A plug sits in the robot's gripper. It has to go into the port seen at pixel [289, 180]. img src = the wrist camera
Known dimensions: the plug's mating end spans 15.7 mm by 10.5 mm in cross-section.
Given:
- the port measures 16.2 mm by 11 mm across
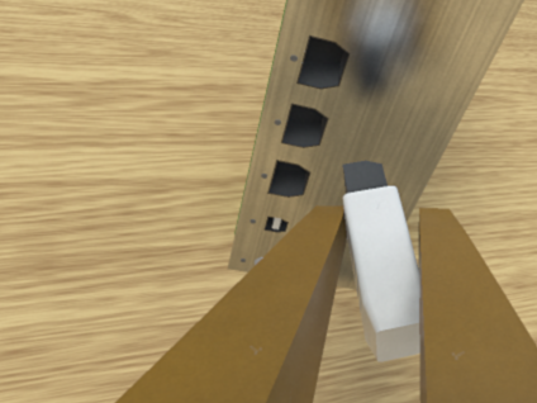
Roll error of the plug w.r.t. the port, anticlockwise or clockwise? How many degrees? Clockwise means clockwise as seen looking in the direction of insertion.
Anticlockwise, 18 deg

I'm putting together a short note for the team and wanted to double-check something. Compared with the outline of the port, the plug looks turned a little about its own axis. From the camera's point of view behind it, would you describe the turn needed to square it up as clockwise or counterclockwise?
Clockwise

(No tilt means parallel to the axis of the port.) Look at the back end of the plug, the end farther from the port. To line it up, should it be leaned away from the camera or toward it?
Toward it

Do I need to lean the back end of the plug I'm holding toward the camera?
Yes.

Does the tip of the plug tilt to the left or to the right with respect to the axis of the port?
Left

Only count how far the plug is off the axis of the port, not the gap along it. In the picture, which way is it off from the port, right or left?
right

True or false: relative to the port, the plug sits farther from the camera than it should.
False

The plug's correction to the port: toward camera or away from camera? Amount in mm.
Away from camera, 28.3 mm.
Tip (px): [363, 179]
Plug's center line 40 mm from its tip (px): [393, 316]
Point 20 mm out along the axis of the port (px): [281, 230]

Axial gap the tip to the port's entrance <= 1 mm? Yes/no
No
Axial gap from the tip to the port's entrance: 21.9 mm
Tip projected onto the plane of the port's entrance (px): [365, 124]
